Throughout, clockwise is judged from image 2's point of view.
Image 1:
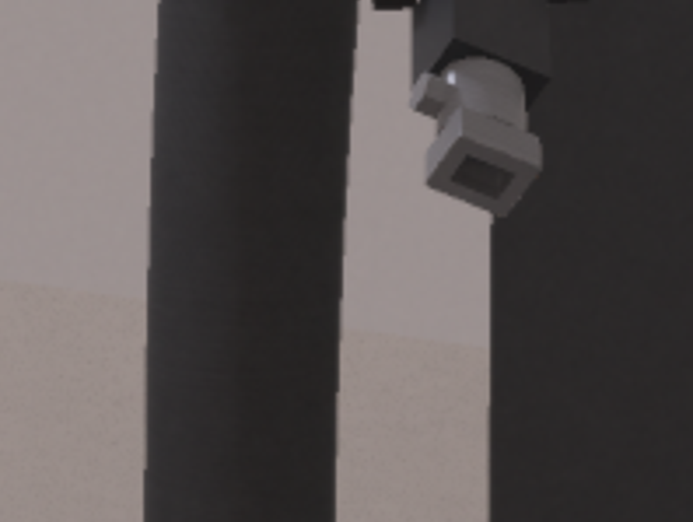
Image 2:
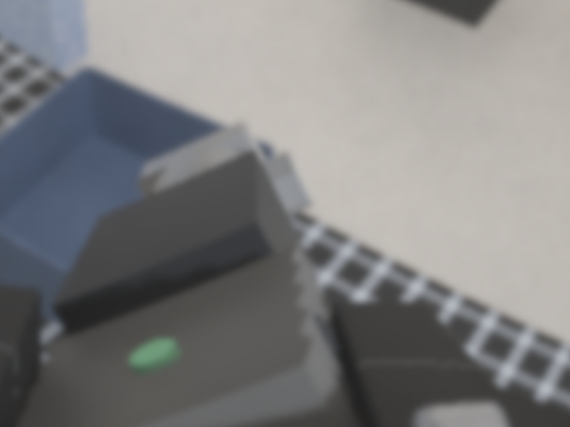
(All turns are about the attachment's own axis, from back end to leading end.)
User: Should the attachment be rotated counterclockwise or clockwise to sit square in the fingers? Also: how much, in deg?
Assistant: Clockwise, 28°

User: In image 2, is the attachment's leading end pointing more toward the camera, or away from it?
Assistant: Away

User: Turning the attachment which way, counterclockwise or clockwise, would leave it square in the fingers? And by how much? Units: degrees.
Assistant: Clockwise, 28°
